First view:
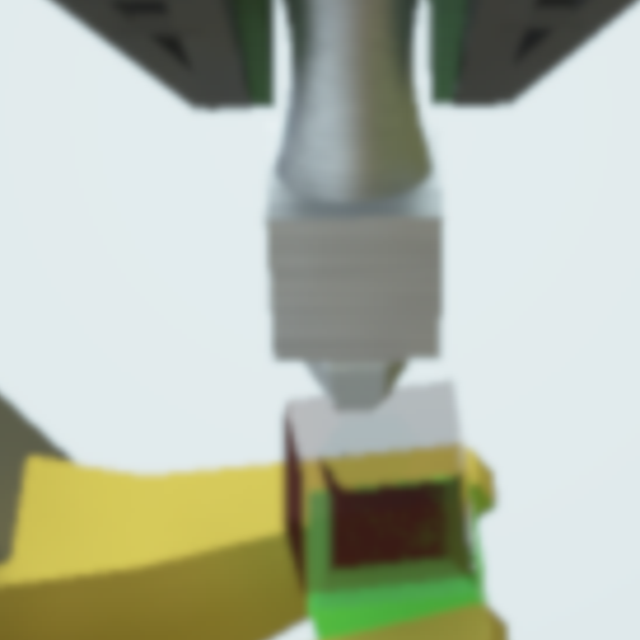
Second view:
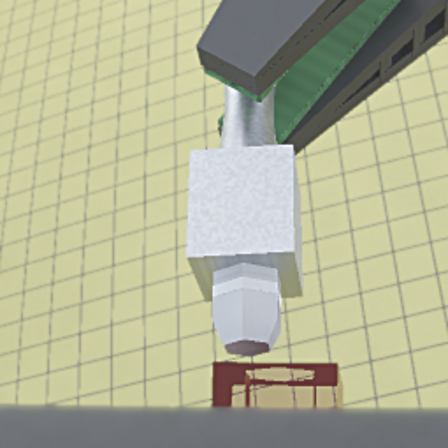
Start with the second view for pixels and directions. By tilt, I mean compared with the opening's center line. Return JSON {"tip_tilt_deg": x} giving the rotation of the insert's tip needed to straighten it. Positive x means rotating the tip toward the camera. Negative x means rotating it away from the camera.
{"tip_tilt_deg": -8.4}
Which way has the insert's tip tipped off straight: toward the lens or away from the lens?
Toward the lens, by 8.4°.
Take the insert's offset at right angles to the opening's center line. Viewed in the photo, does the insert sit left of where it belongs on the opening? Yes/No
Yes
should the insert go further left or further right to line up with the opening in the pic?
further right
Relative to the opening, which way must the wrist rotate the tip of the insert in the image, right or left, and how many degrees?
Left, 1.9 degrees
